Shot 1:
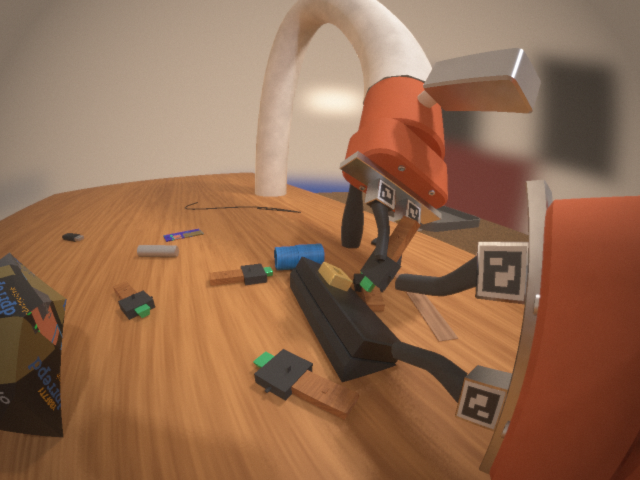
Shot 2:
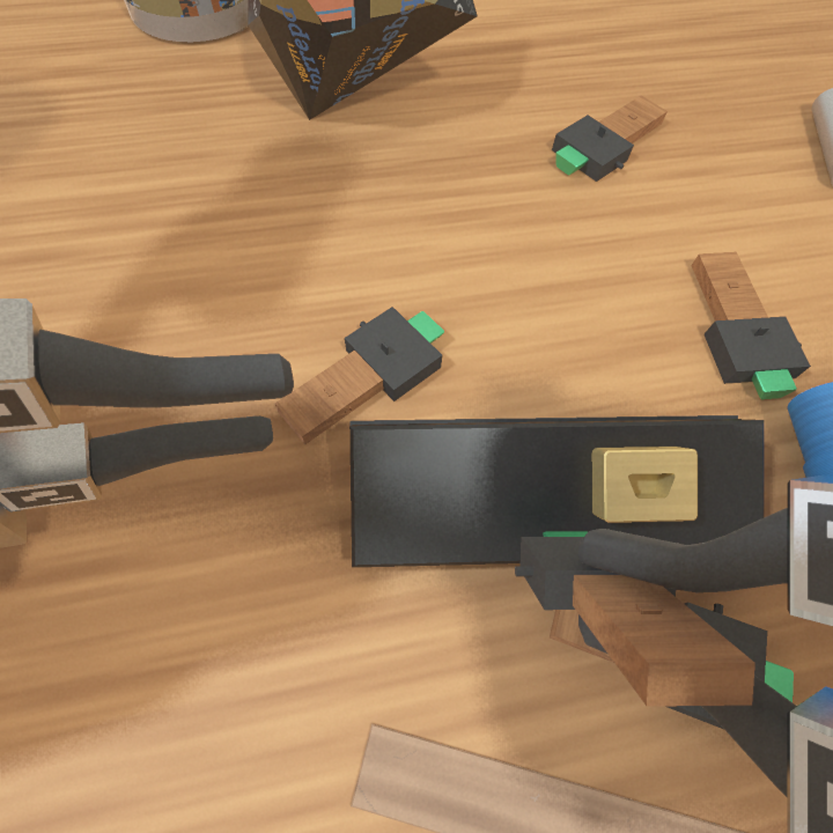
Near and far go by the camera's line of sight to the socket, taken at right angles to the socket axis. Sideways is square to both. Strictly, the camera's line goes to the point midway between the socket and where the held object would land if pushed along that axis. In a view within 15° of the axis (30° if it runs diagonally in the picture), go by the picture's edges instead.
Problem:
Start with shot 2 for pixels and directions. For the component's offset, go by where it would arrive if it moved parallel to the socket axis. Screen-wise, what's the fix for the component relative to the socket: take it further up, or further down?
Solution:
Take it further up on the screen.

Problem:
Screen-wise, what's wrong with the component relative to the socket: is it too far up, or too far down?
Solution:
It's too far down on the screen.

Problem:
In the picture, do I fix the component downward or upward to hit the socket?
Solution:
Fix it upward in the picture.

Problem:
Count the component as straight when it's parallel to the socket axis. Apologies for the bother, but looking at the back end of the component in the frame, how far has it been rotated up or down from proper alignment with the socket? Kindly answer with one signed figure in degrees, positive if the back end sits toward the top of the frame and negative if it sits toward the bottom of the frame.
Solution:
-4°

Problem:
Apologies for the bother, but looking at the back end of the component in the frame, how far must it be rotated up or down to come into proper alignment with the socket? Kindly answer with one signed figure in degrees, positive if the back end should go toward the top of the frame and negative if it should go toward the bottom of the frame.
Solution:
+4°

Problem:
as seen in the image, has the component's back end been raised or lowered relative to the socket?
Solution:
it's been lowered.

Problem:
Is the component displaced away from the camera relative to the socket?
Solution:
No

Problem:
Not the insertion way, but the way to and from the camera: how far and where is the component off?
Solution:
12.4 mm too close to the camera
